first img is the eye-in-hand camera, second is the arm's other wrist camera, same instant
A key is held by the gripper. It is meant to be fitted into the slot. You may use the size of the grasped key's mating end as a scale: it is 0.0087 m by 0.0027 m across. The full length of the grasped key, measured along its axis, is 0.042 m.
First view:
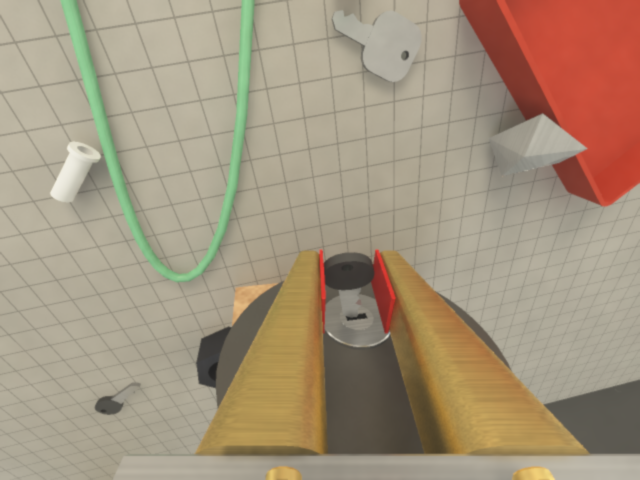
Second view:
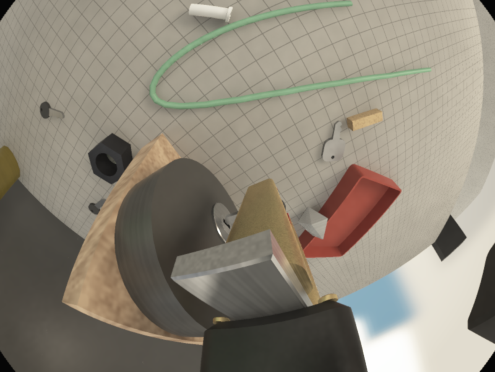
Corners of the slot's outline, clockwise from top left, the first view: [345, 315], [365, 313], [367, 318], [347, 321]
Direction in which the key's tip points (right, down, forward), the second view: [-0.78, 0.33, 0.54]
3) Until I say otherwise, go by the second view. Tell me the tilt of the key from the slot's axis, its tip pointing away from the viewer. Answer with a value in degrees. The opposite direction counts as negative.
21
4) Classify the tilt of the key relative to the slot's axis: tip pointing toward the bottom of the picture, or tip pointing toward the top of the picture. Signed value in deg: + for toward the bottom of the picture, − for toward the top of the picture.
-3
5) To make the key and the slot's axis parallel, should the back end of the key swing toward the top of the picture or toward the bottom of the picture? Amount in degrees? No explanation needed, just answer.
Up, 3°
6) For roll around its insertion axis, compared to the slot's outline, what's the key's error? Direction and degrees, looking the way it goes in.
Clockwise 9°
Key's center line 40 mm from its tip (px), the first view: [346, 261]
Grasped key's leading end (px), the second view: [226, 221]
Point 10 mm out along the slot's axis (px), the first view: [358, 299]
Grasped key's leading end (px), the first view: [353, 314]
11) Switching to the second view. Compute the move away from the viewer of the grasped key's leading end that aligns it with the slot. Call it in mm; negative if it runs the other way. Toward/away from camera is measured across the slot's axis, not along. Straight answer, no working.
0
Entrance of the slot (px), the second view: [226, 224]
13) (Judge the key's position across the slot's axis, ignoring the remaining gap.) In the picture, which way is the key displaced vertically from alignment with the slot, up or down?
Up
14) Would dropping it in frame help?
Yes
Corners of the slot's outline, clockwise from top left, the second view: [223, 218], [230, 225], [230, 229], [223, 222]
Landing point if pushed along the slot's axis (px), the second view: [225, 221]
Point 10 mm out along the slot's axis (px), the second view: [240, 219]
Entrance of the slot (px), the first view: [356, 316]
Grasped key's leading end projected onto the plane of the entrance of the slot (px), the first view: [353, 315]
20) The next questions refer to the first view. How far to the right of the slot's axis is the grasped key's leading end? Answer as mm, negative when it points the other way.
-1
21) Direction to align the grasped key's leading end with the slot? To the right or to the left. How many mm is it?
Right, 1 mm
